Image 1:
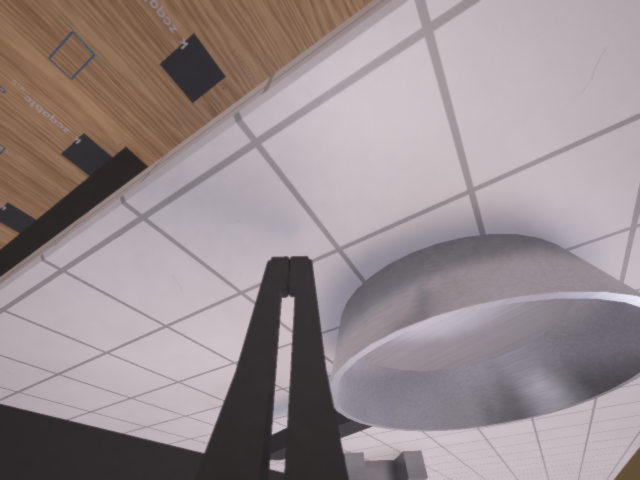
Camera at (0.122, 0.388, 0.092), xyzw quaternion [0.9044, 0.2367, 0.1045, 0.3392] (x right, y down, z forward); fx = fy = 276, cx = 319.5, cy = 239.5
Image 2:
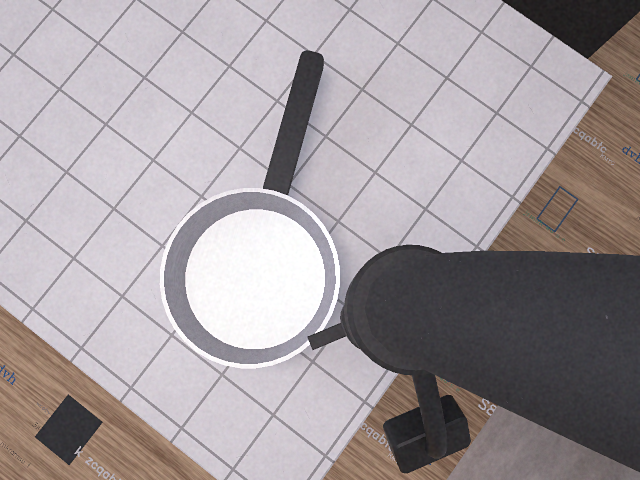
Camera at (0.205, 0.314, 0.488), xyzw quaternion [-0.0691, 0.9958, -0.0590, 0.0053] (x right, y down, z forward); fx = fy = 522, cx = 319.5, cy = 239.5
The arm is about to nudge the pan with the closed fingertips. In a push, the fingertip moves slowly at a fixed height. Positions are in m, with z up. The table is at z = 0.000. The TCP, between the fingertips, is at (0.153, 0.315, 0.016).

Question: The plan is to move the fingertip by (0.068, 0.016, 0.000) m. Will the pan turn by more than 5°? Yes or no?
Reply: Yes

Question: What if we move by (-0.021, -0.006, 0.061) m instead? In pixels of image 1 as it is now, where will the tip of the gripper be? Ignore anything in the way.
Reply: (174, 447)

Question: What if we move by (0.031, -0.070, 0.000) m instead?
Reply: (285, 353)
